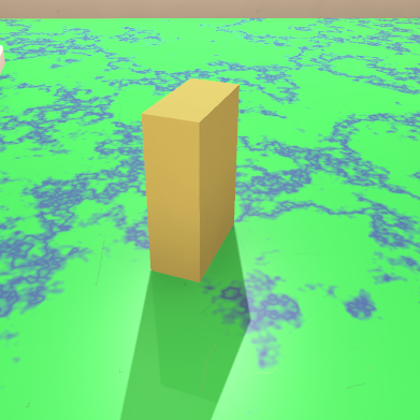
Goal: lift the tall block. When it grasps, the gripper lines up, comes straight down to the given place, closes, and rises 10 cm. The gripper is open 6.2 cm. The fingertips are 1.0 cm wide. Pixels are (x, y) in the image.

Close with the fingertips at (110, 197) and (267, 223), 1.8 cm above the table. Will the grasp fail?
No
